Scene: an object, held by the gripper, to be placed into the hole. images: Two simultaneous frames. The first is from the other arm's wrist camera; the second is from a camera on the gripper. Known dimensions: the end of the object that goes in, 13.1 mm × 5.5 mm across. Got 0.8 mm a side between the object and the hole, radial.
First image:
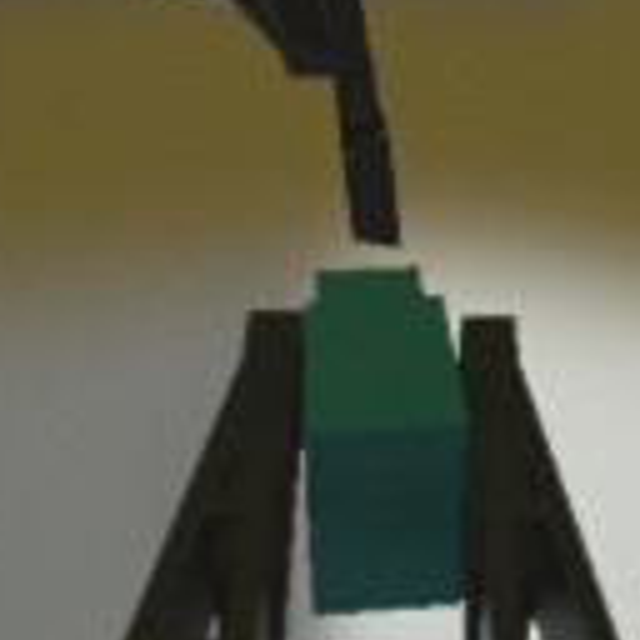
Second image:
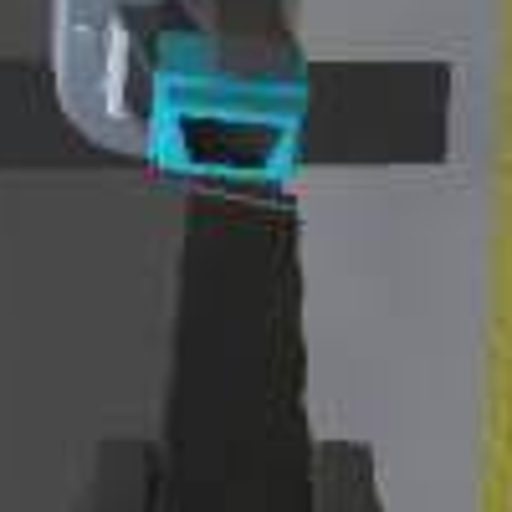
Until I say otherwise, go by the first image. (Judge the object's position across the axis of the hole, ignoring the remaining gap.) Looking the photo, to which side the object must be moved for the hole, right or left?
Left

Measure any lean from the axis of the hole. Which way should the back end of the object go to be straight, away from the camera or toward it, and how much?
Toward the camera, 2 degrees.

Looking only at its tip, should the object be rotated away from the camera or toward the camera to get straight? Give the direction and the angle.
Away from the camera, 2°
